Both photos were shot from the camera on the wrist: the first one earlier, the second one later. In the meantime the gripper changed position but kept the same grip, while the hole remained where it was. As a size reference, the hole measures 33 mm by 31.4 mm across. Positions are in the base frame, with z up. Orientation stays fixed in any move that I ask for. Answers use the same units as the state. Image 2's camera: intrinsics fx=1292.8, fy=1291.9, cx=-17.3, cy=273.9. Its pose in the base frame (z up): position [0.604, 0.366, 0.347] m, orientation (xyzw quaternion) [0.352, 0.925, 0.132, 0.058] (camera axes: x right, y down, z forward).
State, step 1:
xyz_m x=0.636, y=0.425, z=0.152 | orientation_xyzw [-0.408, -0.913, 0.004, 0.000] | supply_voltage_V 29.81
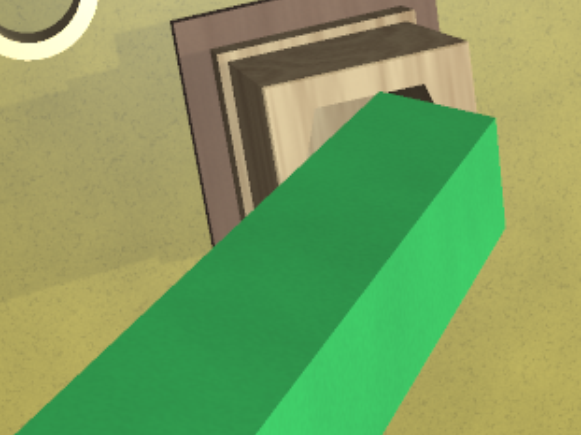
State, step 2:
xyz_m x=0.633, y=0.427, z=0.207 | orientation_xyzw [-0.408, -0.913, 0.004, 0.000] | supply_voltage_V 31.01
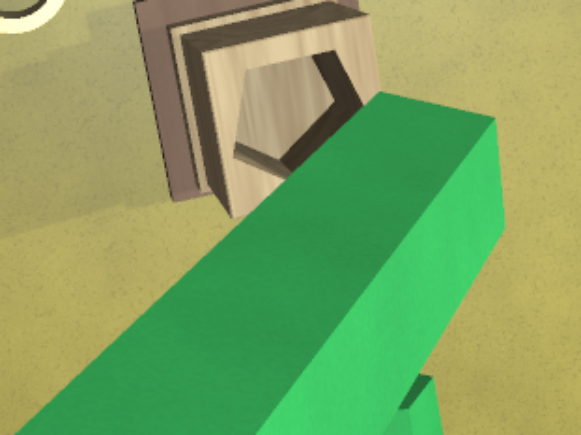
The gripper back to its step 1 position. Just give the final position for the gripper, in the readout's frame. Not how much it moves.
x=0.636, y=0.425, z=0.152

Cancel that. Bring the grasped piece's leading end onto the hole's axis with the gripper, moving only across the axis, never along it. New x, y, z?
x=0.639, y=0.424, z=0.207

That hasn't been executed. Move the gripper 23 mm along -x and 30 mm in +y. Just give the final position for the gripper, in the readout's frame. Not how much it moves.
x=0.610, y=0.457, z=0.207
